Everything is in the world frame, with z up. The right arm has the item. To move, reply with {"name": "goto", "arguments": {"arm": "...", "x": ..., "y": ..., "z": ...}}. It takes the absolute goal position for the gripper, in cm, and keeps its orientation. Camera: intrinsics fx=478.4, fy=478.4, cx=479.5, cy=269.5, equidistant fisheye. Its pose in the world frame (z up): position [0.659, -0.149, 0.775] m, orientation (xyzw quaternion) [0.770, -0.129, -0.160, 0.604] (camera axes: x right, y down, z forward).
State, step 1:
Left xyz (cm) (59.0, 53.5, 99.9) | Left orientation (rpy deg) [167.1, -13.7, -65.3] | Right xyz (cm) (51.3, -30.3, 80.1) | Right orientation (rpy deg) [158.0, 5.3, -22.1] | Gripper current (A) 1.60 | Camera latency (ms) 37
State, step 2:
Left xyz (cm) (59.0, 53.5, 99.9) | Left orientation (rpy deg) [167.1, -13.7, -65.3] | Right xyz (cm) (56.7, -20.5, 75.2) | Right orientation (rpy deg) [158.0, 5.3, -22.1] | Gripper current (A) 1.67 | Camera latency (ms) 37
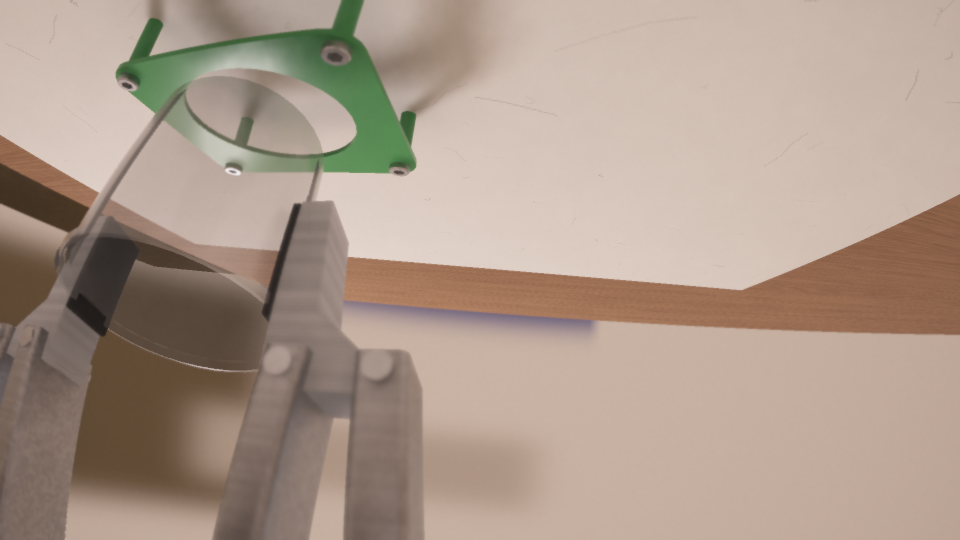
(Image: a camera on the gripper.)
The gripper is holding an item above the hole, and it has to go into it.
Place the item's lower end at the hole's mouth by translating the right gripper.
{"name": "goto", "arguments": {"arm": "right", "x": 56.5, "y": -21.3, "z": 73.8}}

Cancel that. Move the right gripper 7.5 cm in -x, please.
{"name": "goto", "arguments": {"arm": "right", "x": 49.2, "y": -20.5, "z": 75.2}}

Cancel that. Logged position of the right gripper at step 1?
(51.3, -30.3, 80.1)
